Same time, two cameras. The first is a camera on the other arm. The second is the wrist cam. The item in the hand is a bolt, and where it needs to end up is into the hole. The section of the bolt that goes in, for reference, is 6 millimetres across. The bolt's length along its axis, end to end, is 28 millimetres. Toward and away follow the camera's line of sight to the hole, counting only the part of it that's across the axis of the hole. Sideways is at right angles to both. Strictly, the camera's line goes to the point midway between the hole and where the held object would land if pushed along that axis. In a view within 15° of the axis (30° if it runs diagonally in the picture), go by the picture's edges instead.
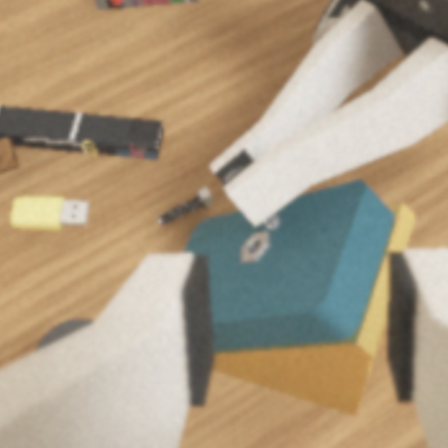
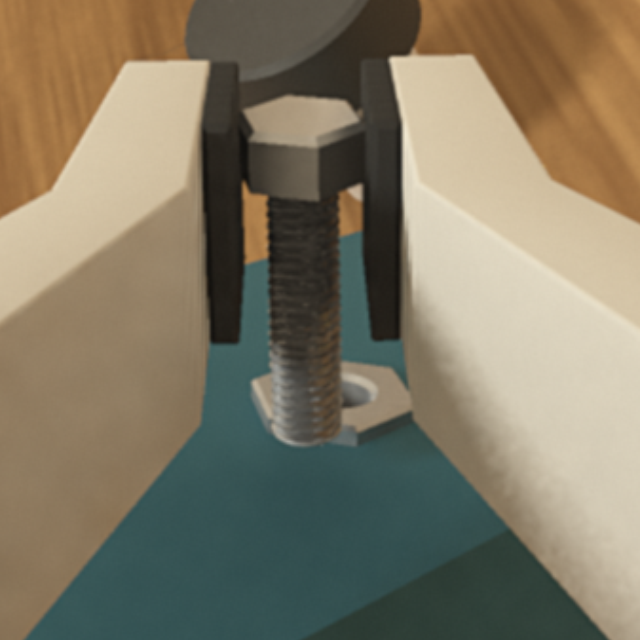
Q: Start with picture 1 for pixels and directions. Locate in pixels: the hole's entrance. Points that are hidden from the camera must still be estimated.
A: (253, 246)
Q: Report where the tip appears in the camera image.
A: (274, 224)
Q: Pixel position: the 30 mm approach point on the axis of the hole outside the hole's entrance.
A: (202, 200)
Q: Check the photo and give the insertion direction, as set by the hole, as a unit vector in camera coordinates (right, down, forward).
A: [0.62, 0.55, 0.56]
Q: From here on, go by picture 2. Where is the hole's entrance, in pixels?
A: (334, 390)
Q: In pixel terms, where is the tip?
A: (307, 429)
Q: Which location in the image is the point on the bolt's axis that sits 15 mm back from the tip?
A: (303, 265)
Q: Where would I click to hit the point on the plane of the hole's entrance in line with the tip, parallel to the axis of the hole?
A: (306, 452)
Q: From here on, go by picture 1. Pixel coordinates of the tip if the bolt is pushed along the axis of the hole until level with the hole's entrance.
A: (277, 227)
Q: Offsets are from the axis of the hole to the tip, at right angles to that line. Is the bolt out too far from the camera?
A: No
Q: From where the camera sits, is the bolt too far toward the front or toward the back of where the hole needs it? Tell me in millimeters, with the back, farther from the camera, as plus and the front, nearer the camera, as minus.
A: -4 mm
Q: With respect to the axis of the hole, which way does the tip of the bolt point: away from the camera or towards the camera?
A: away
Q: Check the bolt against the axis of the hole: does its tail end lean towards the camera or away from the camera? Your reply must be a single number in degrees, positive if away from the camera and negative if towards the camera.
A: -3
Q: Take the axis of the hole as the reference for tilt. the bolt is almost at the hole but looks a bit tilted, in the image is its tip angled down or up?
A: its tip is angled down.
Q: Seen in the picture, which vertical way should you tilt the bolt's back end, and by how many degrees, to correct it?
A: Down, 6°
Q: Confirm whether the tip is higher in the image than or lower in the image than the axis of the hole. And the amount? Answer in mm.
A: 12 mm higher
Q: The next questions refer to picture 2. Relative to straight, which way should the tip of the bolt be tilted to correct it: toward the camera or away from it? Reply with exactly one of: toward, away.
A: toward
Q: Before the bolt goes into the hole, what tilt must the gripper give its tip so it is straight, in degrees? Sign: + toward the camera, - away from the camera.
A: +6°
